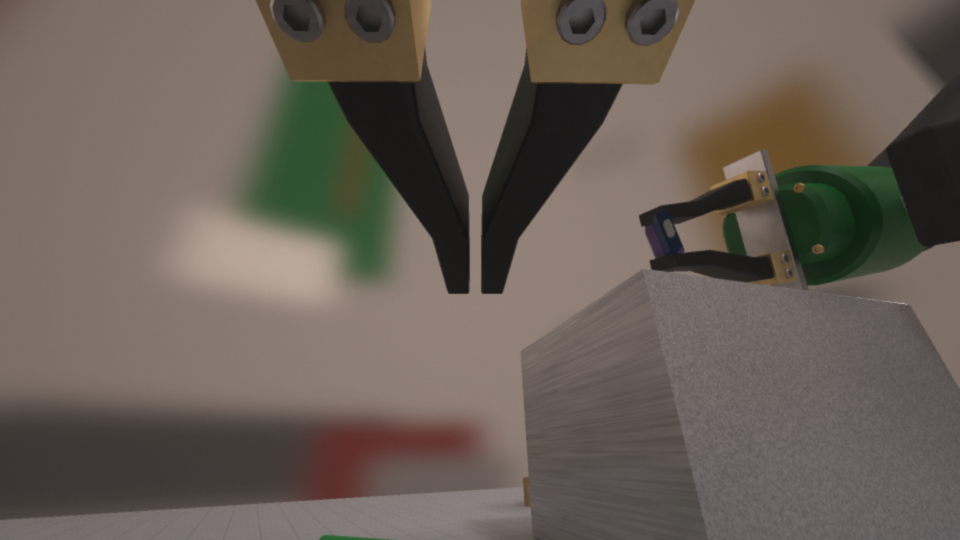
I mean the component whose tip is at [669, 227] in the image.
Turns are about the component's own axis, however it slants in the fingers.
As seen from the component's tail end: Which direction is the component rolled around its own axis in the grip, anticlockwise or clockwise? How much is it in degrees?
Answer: Clockwise, 8°

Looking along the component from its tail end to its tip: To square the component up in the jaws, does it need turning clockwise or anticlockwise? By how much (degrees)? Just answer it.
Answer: Anticlockwise, 8°
